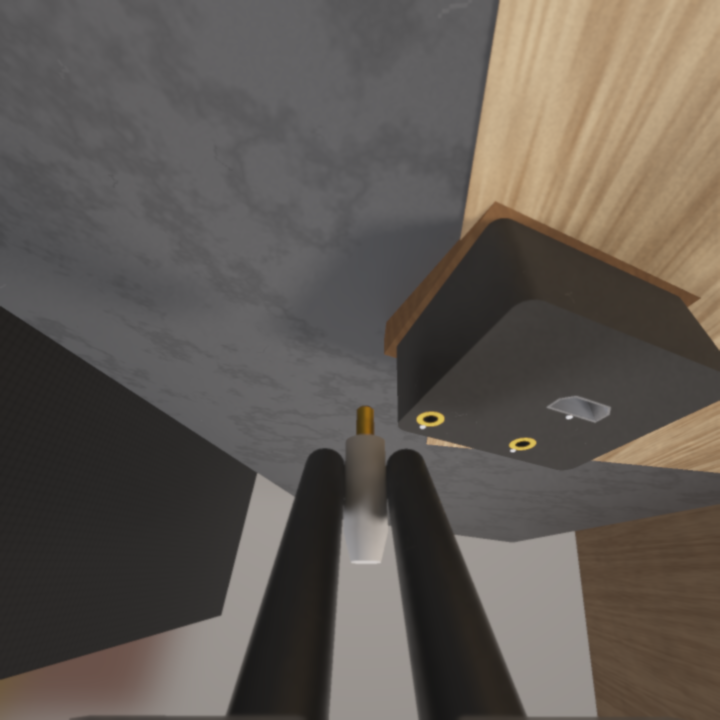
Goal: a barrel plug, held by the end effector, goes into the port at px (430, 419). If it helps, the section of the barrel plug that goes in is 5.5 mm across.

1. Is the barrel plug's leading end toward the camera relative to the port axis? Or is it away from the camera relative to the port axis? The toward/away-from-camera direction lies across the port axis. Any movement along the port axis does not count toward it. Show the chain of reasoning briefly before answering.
Tip at (365, 408), port at (430, 419)
Gap along the axis ≈ 9.2 mm
Pushed straight in, it lands at (366, 384)
Its miss has a component of 35.7 px toward the camera
Scale that way ≈ 1.6 px/mm
Offset = 35.7 / 1.6 = 22.3 mm
Answer: toward
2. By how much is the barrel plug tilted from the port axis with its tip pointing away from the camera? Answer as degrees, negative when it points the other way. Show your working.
If it were straight, the barrel plug would be seen about 58° from end-on
It's seen about 64° from end-on
Its rear end leans 64 - 58 = 6° away from the camera, so its tip points toward the camera
Answer: -6
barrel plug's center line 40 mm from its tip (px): (365, 551)
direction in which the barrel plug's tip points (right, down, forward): [0.00, -0.84, 0.55]
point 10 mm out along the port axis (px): (432, 444)
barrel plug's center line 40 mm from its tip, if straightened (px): (358, 547)
